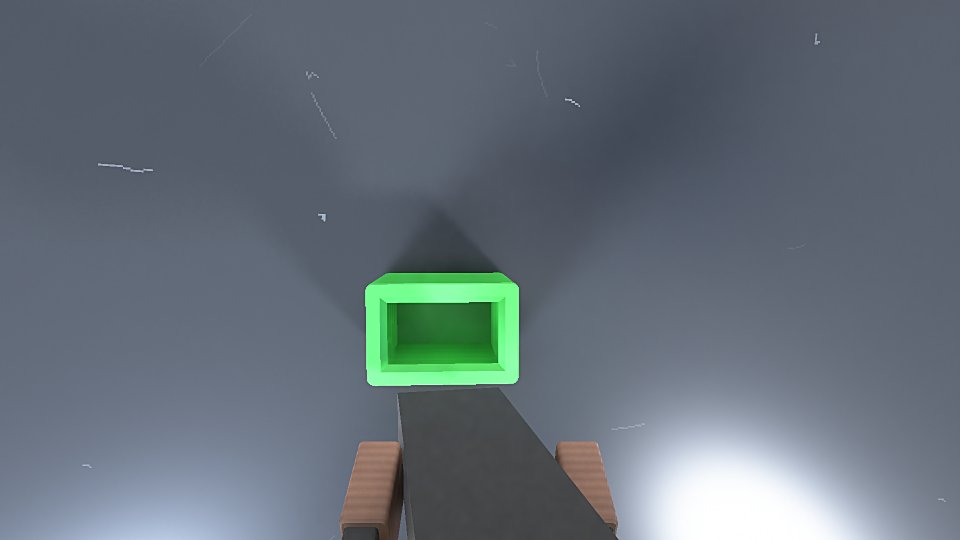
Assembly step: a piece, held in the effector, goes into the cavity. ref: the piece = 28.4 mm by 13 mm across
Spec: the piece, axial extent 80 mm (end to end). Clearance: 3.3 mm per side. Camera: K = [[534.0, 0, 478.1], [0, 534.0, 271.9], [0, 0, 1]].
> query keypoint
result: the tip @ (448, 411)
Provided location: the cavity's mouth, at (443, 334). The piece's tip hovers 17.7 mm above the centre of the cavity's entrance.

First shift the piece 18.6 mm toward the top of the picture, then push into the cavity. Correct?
Not yet. Swing the piece's tail end 7° to the left, pivoting on its tip. Then make that move, and slide it straight in.
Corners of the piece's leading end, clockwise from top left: (400, 394), (495, 389), (495, 428), (400, 434)
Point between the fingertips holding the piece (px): (478, 466)
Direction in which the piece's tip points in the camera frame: [-0.18, -0.07, 0.98]
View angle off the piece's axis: 20°
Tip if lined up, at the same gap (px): (442, 346)
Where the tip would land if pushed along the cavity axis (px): (448, 392)
